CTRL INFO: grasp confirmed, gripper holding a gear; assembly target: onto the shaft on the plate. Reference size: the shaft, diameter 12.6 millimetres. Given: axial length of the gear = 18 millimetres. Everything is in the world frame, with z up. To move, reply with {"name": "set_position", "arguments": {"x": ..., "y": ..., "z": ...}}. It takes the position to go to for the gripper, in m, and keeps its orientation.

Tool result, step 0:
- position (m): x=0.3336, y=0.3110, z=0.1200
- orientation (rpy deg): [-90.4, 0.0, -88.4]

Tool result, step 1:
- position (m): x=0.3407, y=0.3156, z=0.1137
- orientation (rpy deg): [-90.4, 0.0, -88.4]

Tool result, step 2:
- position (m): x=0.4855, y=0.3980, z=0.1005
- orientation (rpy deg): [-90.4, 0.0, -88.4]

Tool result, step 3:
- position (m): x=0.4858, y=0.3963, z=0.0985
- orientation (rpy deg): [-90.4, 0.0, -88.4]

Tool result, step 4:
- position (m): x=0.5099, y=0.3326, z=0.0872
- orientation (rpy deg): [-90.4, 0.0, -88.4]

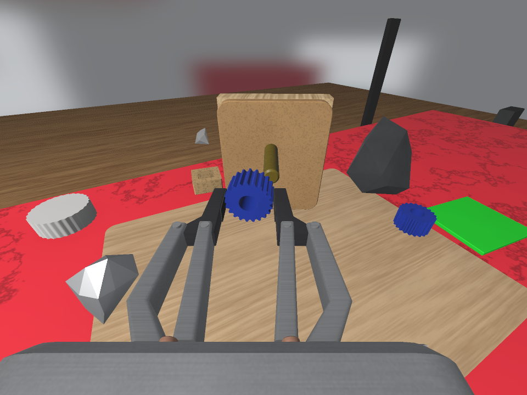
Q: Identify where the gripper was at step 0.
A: x=0.3336, y=0.3110, z=0.1200
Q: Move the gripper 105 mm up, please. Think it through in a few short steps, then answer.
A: Now at x=0.5099, y=0.3326, z=0.0872
Move by x=0.0000, y=0.0000, z=0.1050
x: 0.5099 + 0.0000 = 0.5099
y: 0.3326 + 0.0000 = 0.3326
z: 0.0872 + 0.1050 = 0.1922
So: {"name": "set_position", "arguments": {"x": 0.5099, "y": 0.3326, "z": 0.1922}}
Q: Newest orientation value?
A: [-90.4, 0.0, -88.4]
